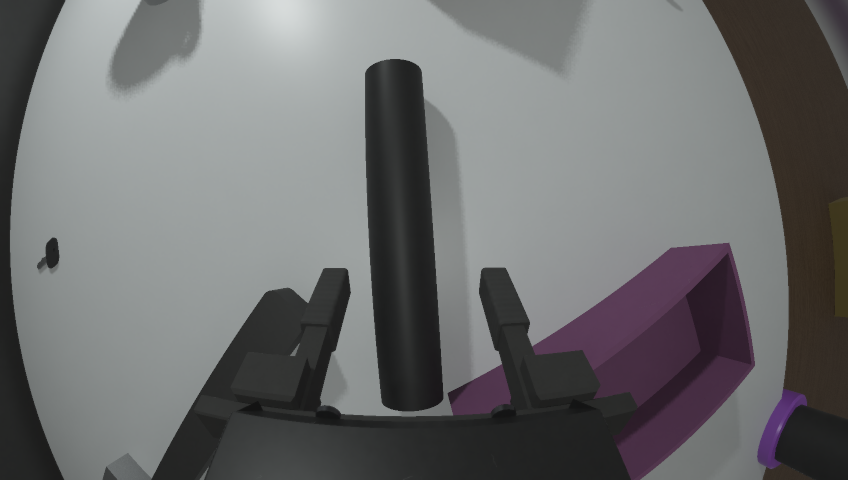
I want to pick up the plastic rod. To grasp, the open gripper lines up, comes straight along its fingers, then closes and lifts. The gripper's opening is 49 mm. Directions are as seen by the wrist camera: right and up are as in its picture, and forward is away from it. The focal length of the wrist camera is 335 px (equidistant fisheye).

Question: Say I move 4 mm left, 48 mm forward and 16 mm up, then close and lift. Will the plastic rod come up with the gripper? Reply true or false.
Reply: true

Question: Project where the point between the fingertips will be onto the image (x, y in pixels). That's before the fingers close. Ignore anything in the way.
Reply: (410, 239)

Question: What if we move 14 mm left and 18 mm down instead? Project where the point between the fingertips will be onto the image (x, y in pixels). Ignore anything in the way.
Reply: (377, 328)

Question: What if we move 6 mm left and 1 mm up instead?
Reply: (398, 279)

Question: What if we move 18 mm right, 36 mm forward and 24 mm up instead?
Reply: (455, 223)

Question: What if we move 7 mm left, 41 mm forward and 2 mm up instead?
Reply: (402, 267)

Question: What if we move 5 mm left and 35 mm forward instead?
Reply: (406, 272)
